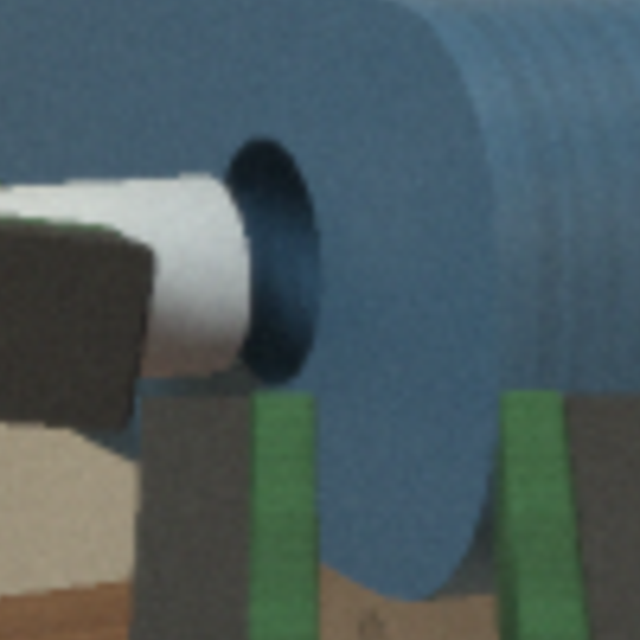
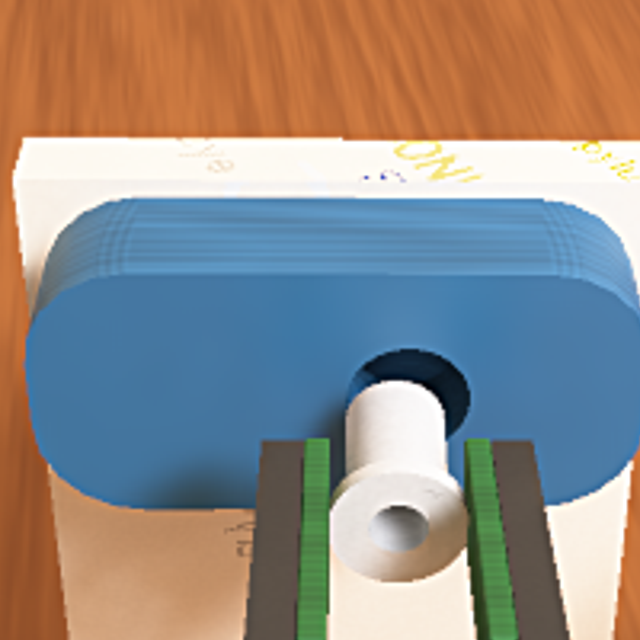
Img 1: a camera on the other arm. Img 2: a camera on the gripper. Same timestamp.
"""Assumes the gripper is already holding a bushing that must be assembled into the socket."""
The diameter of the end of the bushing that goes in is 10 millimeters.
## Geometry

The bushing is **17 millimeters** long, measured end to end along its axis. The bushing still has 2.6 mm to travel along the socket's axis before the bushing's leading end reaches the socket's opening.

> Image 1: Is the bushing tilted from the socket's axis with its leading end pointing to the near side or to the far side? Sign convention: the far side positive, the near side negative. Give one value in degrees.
0
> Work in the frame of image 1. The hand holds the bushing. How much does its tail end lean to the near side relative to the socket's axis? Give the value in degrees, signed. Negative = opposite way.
0
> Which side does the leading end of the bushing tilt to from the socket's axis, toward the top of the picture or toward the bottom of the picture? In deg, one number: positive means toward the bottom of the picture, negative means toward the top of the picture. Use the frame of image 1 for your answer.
0
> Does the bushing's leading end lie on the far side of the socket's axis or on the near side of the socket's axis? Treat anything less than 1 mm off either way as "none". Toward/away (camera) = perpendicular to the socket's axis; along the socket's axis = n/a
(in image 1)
far side
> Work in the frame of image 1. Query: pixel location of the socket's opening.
(267,261)
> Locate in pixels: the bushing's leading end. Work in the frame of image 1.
(209,274)
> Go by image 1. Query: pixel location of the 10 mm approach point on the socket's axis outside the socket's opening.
(85,273)
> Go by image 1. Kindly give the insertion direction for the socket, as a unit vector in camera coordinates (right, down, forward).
[0.88, -0.07, 0.48]
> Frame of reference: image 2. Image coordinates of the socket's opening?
(408,400)
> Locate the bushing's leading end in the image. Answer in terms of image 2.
(395,421)
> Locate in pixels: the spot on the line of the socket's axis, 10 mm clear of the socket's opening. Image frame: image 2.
(411,459)
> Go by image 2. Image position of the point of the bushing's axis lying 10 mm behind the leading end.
(397,481)
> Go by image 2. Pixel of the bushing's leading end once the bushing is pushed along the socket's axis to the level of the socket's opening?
(394,406)
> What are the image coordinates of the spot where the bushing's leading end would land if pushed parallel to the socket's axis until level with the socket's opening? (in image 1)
(255,271)
